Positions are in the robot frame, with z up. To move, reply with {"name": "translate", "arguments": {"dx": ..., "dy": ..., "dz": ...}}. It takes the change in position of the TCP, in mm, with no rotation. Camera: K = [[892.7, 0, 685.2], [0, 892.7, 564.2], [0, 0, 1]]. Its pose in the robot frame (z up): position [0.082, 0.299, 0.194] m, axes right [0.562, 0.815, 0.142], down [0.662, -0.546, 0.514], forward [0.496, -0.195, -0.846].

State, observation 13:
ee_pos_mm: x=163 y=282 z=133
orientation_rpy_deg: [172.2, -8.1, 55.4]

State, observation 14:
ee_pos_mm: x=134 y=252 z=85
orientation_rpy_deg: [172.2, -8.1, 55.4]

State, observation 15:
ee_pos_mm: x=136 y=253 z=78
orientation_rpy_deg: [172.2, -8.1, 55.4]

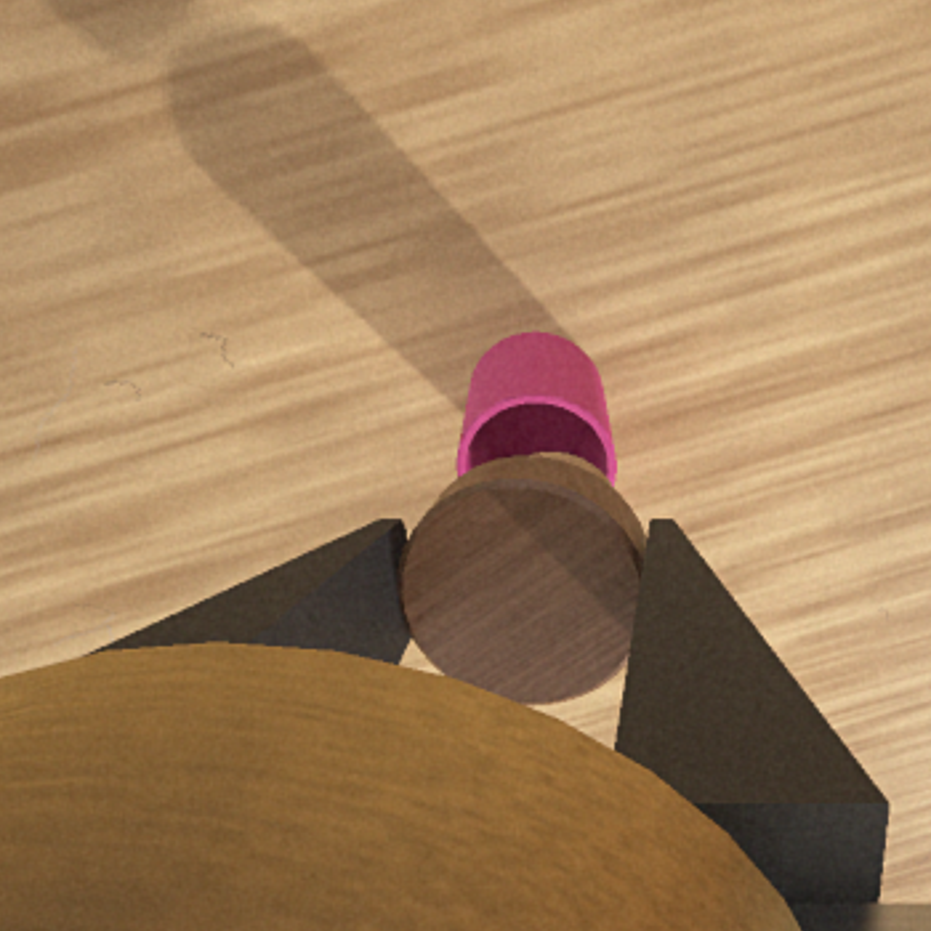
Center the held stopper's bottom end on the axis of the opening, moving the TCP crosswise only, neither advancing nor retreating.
{"name": "translate", "arguments": {"dx": -4, "dy": -1, "dz": 0}}
